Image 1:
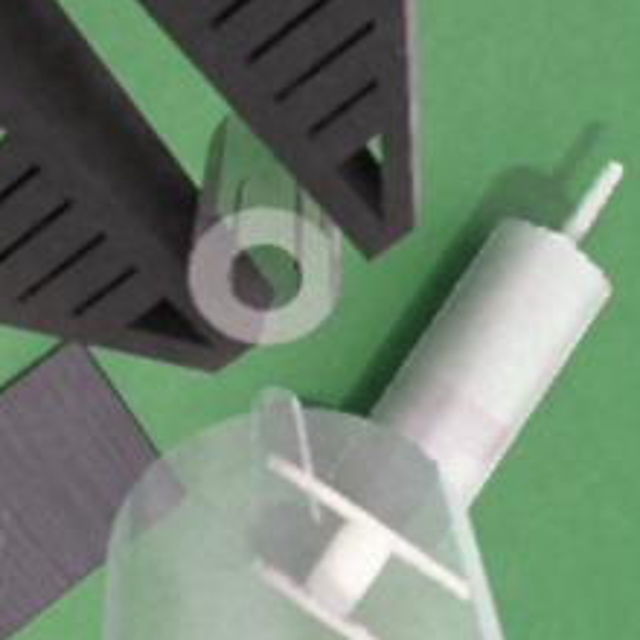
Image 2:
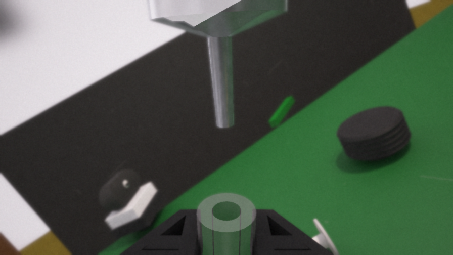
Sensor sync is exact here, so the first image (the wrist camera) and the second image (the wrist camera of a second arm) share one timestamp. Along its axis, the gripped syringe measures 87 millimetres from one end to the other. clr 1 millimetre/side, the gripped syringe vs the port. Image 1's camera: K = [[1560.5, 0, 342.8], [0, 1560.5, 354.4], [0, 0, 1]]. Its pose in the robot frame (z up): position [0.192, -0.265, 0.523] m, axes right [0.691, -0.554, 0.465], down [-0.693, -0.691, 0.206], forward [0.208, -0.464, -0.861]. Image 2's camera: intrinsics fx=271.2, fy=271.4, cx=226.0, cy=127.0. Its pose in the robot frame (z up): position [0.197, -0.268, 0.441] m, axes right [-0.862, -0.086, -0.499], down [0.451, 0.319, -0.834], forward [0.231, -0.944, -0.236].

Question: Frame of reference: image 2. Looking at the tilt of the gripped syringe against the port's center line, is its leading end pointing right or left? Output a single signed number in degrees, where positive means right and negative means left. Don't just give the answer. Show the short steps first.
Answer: Leading end at [225, 124]
10 mm back along its center line: [221, 68]
If it were straight, that would be at [225, 68]
The difference has a component of 3.6 px left
At about 6.01 px/mm, that's 3.6 / 6.01 = 0.6 mm
Its tail end leans asin(0.6 / 10) = 3° that way, so its leading end points right
Final answer: +3

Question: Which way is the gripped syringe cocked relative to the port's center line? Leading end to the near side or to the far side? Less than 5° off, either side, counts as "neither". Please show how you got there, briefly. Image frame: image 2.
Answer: If it were straight, the gripped syringe would be seen about 69° from end-on
It's seen about 71° from end-on
Its tail end leans 71 - 69 = 2° to the far side, so its leading end points to the near side
Final answer: neither

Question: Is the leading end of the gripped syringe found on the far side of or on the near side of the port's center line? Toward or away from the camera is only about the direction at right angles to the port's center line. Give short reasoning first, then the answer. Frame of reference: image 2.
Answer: Image 2: leading end at [225, 124], port at [226, 210]
Image 1: leading end at [275, 406], port at [264, 277]
Let g be the gap along the axis, d the offset away from image 2's camera, and s the offset to the right in image 2
s ≈ -0.2 mm
In image 2 it looks 14.7 mm out along the axis: 0.78 g + 0.63 d = 14.7
In image 1 it looks 1.1 mm across the axis (right is positive): 0.68 d - 0.73 s = 1.1
Solving: g = 17.7 mm, d = 1.4 mm
Final answer: far side
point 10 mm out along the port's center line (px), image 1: [261, 339]
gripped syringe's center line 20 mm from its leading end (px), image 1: [293, 585]
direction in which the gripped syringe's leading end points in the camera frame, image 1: [-0.09, -0.48, 0.87]
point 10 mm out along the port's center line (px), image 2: [226, 166]
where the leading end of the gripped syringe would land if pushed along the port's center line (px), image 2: [225, 205]
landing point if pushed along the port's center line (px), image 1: [279, 289]
